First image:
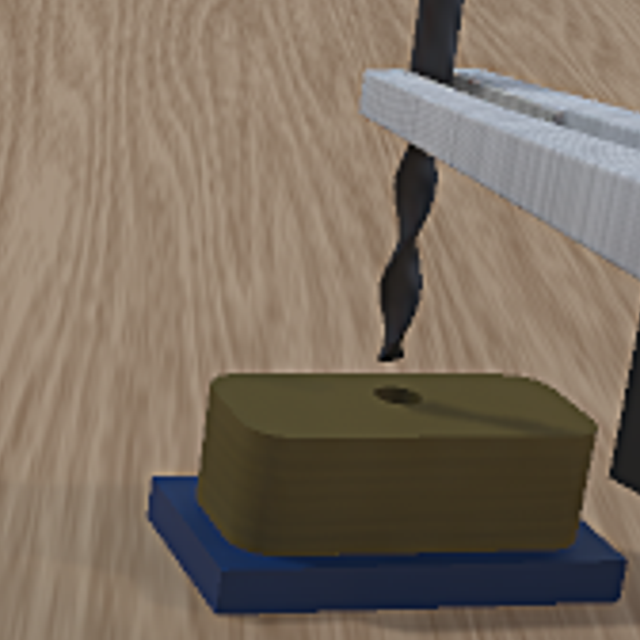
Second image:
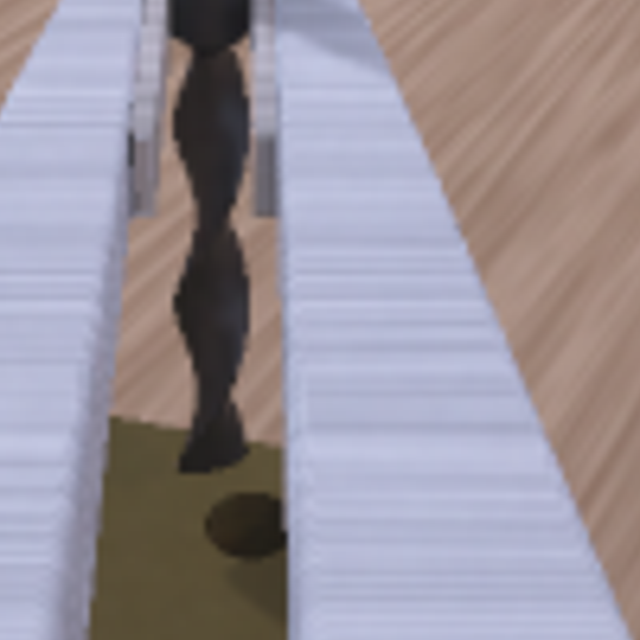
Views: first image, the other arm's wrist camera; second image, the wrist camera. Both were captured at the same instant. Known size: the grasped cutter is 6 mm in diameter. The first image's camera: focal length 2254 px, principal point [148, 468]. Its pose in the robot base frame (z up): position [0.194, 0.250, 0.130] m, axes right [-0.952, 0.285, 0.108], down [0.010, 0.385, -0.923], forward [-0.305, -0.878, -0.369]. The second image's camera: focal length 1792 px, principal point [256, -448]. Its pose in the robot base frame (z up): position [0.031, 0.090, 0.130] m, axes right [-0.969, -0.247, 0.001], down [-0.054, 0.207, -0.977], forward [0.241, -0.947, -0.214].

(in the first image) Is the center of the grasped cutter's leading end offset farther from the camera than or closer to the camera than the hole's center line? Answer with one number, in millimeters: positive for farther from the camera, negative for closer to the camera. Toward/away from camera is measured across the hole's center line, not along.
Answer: -2.3
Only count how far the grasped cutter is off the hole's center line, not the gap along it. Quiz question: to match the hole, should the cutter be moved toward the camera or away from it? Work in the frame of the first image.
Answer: Away from it
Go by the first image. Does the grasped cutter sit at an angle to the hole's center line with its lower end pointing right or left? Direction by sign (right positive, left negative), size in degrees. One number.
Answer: 1
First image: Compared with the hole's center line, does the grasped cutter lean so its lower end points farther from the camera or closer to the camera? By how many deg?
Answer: 1° closer
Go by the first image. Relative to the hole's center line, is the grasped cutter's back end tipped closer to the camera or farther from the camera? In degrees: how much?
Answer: 1° farther
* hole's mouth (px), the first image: [398, 396]
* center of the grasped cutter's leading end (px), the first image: [390, 357]
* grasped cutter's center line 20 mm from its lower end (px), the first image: [410, 220]
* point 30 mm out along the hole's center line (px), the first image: [430, 193]
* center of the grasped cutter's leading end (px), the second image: [212, 459]
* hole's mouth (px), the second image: [250, 524]
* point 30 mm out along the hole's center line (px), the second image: [251, 182]
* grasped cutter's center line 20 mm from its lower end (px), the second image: [211, 226]
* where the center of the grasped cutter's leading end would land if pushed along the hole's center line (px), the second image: [212, 529]
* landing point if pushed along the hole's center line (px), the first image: [384, 399]
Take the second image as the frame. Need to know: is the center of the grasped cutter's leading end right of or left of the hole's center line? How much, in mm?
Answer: 3.0 mm left
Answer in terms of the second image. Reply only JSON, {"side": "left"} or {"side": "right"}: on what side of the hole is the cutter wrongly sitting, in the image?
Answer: {"side": "left"}
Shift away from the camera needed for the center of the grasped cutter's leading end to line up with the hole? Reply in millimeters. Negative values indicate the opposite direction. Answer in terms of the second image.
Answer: 0.5
